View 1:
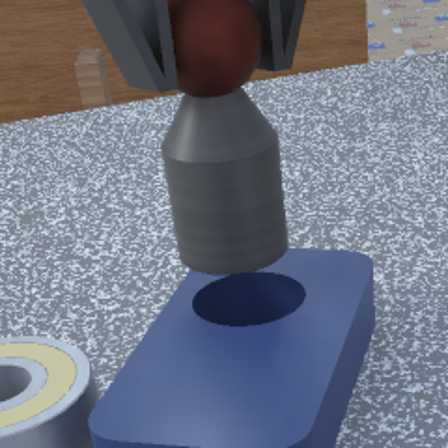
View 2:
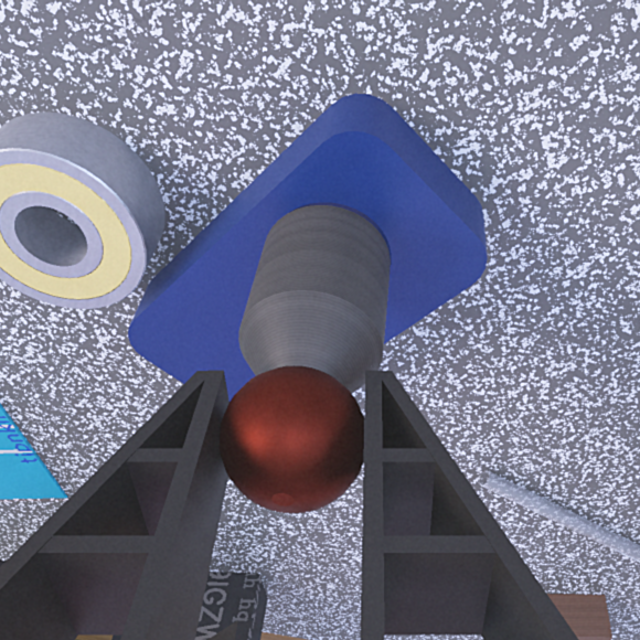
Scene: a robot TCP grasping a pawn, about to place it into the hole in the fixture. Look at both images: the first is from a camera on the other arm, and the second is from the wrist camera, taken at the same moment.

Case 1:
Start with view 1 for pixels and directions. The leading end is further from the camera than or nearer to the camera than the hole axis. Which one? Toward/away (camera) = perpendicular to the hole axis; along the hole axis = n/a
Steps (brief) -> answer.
View 1: leading end at [234, 250], hole at [248, 298]
View 2: leading end at [327, 259], hole at [329, 256]
Let g be the gap along the axis, d the offset away from view 1's camera, and s the offset to the right in view 1
s ≈ -2.0 mm
In view 1 it looks 10.4 mm out along the axis: 0.89 g + 0.46 d = 10.4
In view 2 it looks 0.6 mm out along the axis: 0.59 g - 0.78 d + 0.22 s = 0.6
Solving: g = 8.9 mm, d = 5.4 mm
So: Further

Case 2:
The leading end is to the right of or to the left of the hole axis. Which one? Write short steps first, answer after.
Leading end at [234, 250], hole at [248, 298]
Gap along the axis ≈ 8.9 mm
Pushed straight in, it lands at [238, 287]
Its miss has a component of 8.9 px to the left
Scale that way ≈ 4.54 px/mm
Offset = 8.9 / 4.54 = 2.0 mm
So: Left
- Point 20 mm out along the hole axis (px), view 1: [238, 211]
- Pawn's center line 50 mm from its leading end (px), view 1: [202, 6]
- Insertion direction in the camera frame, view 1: [0.07, 0.80, 0.59]
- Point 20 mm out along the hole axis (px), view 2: [318, 321]
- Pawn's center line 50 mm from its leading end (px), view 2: [288, 472]
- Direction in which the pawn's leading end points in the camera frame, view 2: [0.06, -0.73, 0.68]
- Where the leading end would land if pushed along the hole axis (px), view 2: [332, 232]

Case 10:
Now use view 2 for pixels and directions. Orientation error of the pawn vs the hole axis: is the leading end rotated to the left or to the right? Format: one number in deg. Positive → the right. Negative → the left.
0

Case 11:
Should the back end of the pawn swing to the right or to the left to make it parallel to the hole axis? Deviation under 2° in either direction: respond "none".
none

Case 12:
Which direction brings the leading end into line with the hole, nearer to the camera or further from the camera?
Further

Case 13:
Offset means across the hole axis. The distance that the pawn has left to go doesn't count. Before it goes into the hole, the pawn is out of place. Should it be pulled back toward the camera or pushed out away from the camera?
Pushed out
